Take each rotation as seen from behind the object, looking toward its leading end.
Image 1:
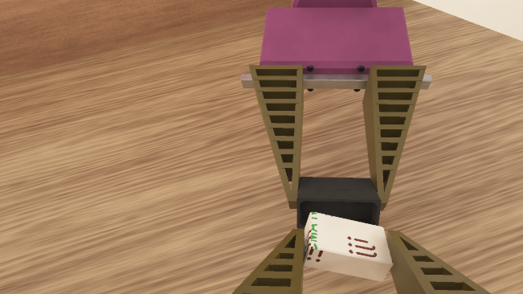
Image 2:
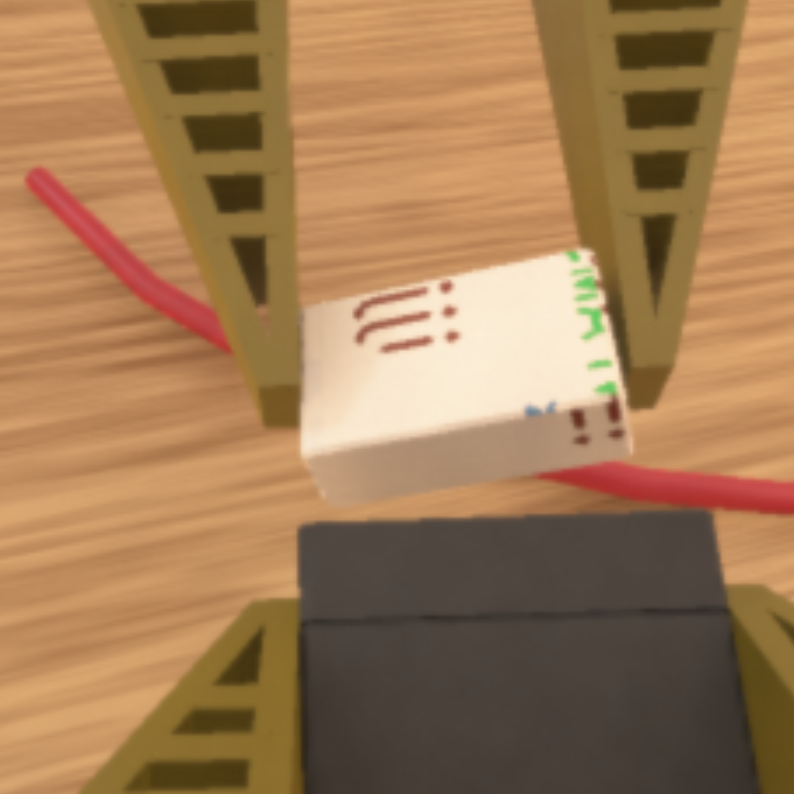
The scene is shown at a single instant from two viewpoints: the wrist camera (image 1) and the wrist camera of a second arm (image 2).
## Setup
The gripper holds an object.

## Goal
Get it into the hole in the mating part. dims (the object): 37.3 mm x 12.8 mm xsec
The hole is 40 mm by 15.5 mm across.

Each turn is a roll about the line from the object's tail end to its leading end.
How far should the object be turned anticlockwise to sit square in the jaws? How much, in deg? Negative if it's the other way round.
14
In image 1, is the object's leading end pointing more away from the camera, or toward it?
Away
